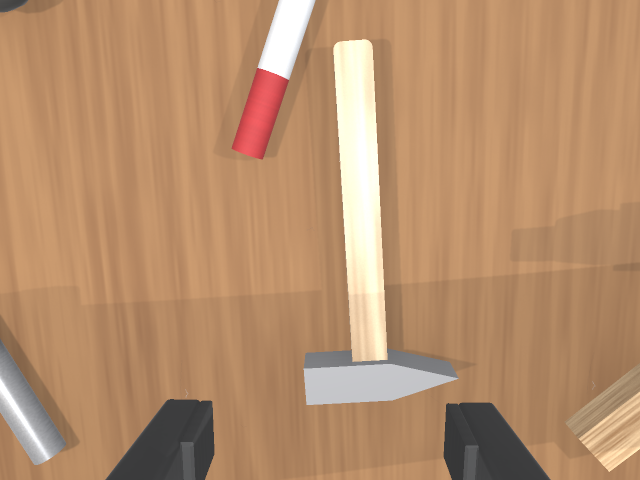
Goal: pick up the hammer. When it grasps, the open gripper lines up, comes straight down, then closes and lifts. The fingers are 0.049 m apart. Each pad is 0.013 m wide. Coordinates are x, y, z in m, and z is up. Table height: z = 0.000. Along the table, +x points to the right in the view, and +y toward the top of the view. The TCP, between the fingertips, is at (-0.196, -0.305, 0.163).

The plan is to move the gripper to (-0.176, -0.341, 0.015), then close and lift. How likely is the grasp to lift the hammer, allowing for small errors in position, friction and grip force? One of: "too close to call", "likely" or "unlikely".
too close to call

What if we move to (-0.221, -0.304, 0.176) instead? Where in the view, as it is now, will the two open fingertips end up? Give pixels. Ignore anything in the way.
(64, 460) and (325, 463)

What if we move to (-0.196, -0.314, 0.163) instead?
(215, 464) and (442, 467)

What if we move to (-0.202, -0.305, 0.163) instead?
(186, 426) and (416, 429)

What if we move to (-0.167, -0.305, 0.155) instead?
(348, 411) and (566, 413)

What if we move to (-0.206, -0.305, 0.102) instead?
(224, 326) and (372, 327)

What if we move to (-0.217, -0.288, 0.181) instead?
(68, 391) and (351, 393)
